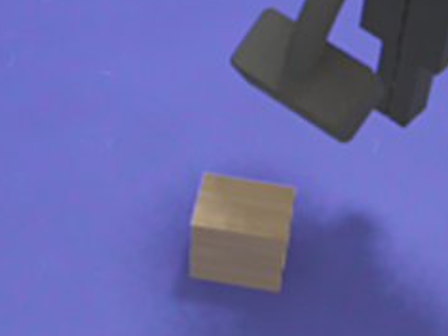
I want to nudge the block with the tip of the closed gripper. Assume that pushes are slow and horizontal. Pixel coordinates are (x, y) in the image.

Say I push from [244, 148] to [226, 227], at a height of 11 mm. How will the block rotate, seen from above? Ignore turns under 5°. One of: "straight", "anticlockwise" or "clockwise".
anticlockwise
